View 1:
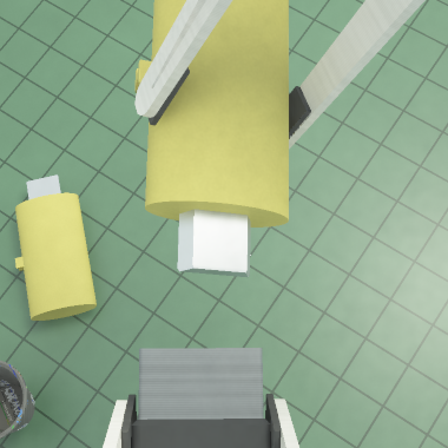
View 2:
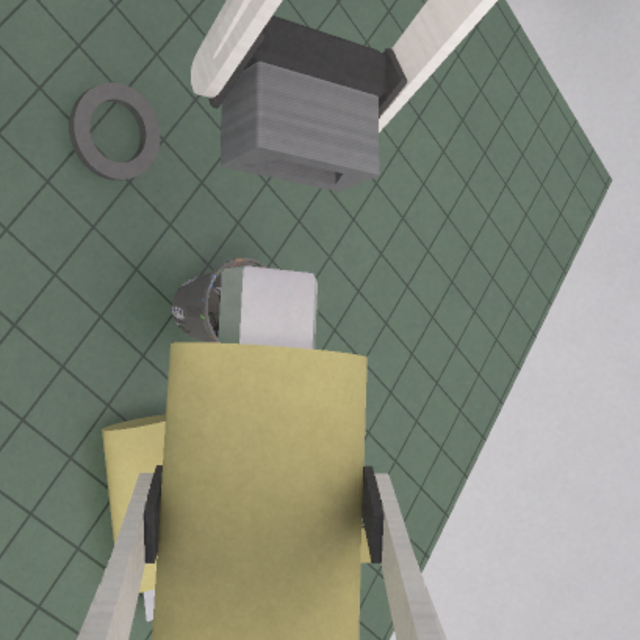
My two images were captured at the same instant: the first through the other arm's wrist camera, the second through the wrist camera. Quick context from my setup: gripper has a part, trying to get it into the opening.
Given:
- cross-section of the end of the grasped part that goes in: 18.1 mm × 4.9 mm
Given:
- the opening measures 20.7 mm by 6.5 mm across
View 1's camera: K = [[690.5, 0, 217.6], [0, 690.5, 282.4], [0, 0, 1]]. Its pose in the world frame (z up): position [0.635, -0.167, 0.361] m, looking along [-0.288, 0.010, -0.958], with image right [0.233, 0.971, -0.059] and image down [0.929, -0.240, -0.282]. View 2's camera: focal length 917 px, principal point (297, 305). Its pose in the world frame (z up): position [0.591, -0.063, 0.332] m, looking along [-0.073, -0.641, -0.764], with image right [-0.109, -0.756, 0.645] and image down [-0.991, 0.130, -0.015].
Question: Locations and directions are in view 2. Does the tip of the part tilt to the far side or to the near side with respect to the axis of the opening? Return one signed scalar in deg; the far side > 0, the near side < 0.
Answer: -1
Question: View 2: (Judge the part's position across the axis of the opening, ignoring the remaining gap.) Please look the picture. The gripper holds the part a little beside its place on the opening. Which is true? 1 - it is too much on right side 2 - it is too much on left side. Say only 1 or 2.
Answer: 2
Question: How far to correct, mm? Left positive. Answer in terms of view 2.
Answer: -4.6 mm
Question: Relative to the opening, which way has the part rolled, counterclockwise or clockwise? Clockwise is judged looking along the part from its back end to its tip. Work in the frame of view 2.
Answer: counterclockwise
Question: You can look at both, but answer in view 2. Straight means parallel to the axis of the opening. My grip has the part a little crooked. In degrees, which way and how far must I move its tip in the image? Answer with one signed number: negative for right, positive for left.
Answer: 2°
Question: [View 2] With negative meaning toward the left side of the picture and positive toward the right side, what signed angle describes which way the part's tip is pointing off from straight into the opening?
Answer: +2°
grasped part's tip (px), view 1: (217, 272)
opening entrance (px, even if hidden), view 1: (200, 350)
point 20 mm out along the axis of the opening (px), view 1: (200, 264)
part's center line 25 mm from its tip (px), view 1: (219, 172)
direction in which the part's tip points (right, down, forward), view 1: [-0.02, 0.98, -0.21]
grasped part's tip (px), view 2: (275, 271)
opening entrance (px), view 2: (301, 171)
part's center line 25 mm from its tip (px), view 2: (268, 413)
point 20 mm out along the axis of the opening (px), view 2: (301, 279)
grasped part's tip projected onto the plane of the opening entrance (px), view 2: (275, 170)
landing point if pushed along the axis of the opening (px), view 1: (217, 351)
